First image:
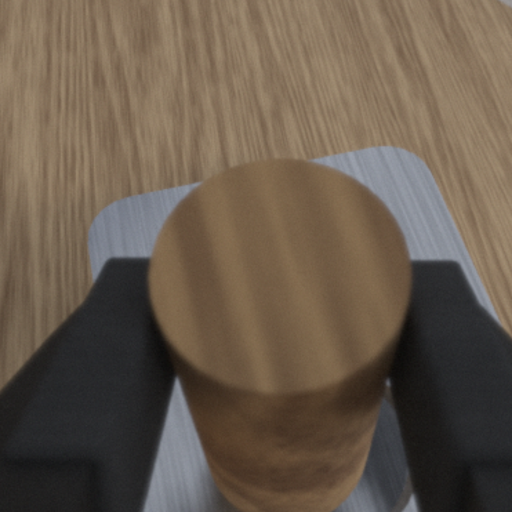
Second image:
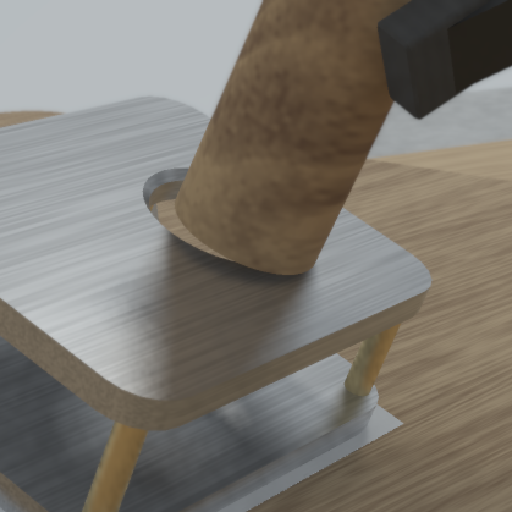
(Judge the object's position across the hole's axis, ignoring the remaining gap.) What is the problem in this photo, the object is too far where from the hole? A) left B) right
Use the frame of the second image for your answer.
B
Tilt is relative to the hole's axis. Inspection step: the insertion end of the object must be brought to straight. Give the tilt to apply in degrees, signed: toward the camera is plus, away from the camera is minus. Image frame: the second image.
-2°
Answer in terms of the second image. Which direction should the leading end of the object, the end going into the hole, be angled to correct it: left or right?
right
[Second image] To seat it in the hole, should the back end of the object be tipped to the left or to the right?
left
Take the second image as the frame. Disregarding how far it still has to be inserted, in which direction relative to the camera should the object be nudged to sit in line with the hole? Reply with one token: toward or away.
away
